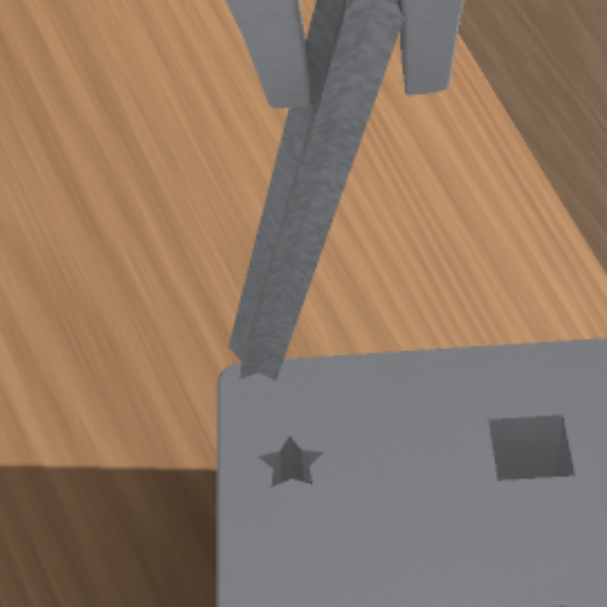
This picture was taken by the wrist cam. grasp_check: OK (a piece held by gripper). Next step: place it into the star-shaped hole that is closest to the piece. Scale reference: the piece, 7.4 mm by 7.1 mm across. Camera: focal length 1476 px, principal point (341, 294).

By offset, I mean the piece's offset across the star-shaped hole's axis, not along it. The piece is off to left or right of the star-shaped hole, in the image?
Left
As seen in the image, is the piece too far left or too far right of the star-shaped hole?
Too far left
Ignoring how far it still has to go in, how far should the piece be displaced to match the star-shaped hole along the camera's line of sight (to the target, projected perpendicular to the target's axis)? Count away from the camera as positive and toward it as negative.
+3 mm
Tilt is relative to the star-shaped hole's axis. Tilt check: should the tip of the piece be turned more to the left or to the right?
right
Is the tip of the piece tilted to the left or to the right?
The tip is tilted to the left.
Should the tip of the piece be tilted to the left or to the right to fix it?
The tip should be tilted to the right.
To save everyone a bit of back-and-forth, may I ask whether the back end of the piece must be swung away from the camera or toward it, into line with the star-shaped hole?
Away
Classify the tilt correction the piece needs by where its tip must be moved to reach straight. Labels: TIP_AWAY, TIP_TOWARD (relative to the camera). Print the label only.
TIP_TOWARD
